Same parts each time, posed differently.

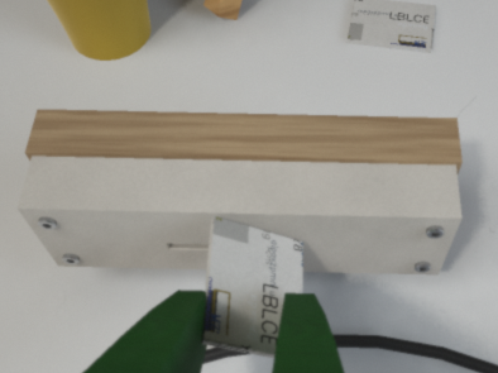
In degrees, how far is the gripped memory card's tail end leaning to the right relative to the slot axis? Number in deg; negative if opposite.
1.1

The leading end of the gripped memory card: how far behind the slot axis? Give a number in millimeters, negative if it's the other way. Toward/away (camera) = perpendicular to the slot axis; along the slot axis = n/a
-12.8

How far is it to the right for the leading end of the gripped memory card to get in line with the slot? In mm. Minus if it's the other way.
-10.5

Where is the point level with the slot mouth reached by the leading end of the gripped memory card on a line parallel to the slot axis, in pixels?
(258, 226)

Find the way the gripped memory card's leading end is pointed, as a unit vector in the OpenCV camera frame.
[0.00, -0.88, 0.47]

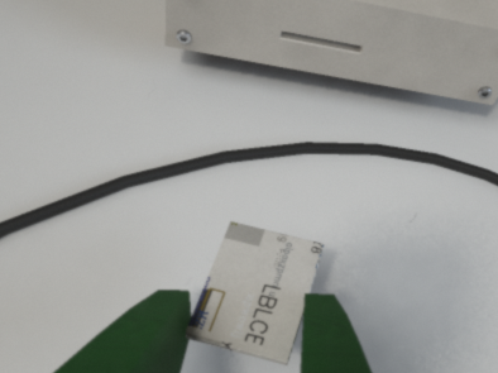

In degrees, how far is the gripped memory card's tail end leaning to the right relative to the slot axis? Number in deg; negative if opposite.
-13.9

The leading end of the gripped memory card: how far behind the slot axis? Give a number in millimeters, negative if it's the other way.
-1.8

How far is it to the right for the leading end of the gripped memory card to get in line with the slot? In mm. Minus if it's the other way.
9.8

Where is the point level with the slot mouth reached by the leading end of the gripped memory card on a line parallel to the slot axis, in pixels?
(288, 36)

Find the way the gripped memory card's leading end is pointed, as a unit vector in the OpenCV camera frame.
[0.27, -0.84, 0.47]

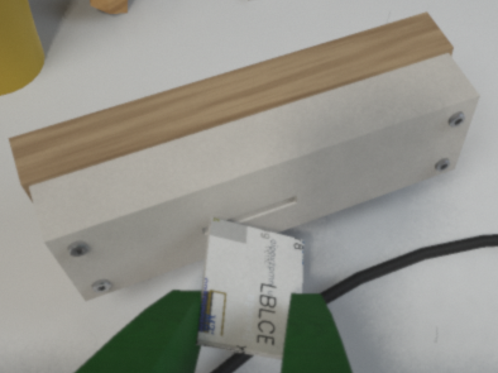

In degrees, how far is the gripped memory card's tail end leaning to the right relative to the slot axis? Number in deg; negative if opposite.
-24.4

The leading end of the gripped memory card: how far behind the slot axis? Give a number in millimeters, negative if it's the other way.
0.0

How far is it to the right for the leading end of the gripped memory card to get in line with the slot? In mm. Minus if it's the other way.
0.0

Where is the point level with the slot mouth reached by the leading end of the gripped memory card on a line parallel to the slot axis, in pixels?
(250, 215)

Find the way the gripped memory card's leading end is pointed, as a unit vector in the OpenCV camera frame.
[0.03, -0.89, 0.46]

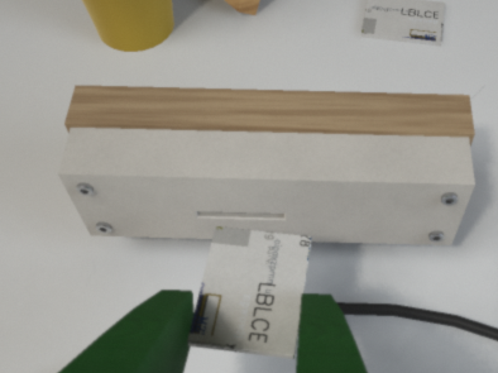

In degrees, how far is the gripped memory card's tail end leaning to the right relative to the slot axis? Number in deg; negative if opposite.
-5.8

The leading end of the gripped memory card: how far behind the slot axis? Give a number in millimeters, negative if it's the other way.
-15.0

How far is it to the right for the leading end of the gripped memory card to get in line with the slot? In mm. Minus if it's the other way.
-6.3

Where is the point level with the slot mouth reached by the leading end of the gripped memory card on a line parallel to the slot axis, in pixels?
(266, 185)

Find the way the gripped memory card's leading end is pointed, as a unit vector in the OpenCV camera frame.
[0.13, -0.86, 0.50]

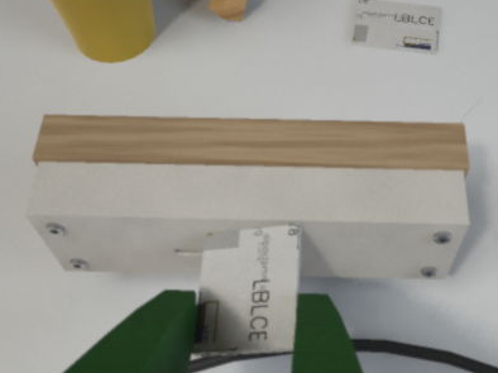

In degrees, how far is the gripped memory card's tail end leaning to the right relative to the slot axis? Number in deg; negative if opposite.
-0.3

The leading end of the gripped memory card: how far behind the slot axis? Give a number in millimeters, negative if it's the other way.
-13.2

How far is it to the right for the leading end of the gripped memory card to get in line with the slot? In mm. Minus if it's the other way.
-7.3

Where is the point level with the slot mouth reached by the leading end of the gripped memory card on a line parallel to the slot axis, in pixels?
(253, 229)

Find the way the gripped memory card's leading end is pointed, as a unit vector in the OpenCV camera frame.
[0.03, -0.89, 0.46]

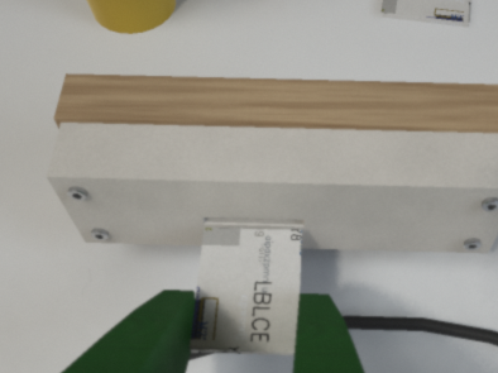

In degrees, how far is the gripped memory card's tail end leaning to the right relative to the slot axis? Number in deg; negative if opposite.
0.0

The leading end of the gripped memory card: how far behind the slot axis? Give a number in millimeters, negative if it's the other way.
0.0

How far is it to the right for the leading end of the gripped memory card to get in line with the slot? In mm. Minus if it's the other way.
0.0

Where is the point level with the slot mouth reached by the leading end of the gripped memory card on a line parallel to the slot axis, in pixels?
(253, 222)

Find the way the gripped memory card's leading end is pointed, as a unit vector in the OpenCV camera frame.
[0.03, -0.89, 0.46]

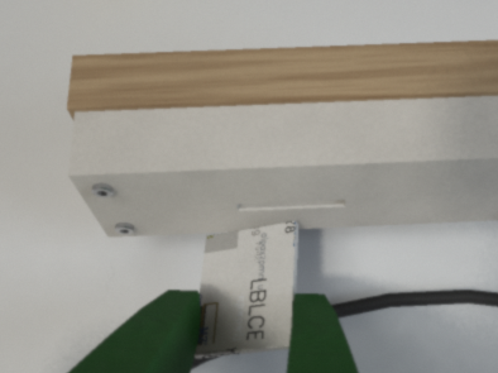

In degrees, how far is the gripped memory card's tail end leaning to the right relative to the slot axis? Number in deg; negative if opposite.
-4.7

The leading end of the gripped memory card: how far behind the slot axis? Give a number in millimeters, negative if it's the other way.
10.7

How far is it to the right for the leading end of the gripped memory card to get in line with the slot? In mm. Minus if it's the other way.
9.7

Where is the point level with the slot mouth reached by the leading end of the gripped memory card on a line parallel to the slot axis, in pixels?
(251, 227)

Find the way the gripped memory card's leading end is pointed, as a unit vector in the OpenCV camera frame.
[0.03, -0.89, 0.46]

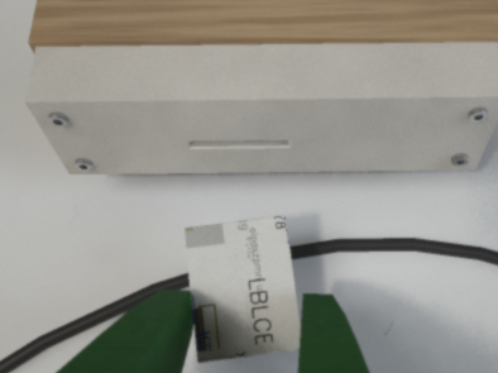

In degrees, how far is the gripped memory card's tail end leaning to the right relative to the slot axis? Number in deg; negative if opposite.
7.9

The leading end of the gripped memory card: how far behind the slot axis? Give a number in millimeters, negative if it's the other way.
3.9

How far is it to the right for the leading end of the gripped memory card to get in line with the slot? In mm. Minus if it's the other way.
0.5

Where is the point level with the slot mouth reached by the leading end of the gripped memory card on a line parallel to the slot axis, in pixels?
(237, 153)

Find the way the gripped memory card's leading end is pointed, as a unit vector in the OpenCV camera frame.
[-0.14, -0.96, 0.23]
